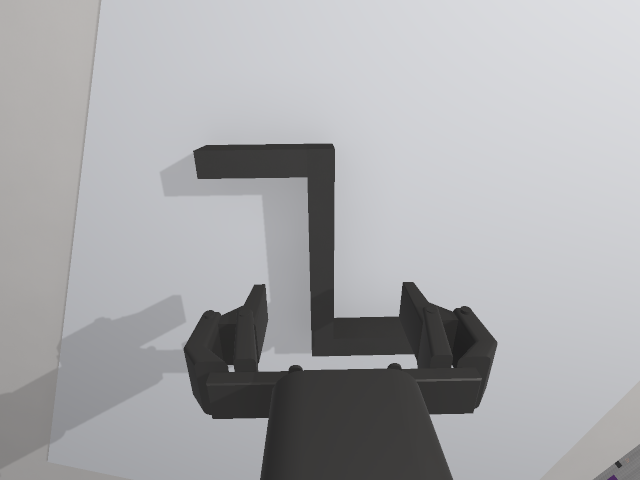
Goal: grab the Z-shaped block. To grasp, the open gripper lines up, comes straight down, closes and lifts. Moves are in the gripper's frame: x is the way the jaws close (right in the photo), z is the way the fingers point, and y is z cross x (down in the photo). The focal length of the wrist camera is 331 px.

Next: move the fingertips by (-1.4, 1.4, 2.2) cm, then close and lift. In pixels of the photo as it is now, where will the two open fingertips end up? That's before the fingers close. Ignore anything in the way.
(250, 301) and (366, 299)

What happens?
The fingers miss it, and close on air.
